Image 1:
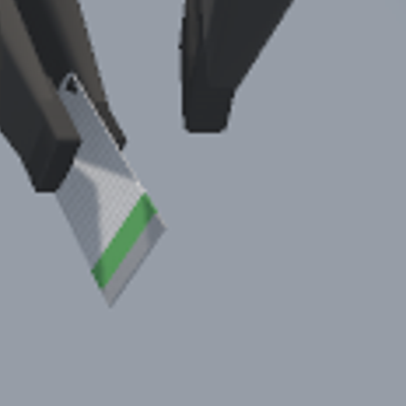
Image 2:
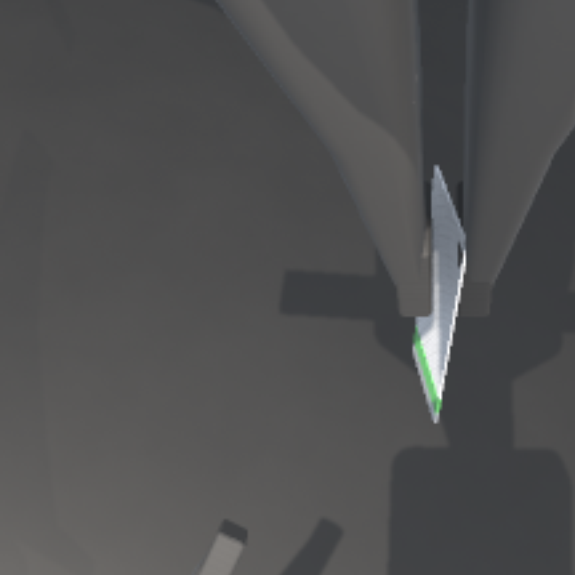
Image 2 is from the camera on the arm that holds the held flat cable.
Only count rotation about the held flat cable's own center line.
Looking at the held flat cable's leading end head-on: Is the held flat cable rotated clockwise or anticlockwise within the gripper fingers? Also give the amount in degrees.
Clockwise, 15 degrees
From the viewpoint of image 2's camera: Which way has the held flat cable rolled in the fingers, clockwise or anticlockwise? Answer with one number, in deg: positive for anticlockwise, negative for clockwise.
15
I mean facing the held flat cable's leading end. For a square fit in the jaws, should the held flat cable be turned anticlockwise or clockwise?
Anticlockwise
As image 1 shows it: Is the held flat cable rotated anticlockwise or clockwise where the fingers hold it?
Clockwise
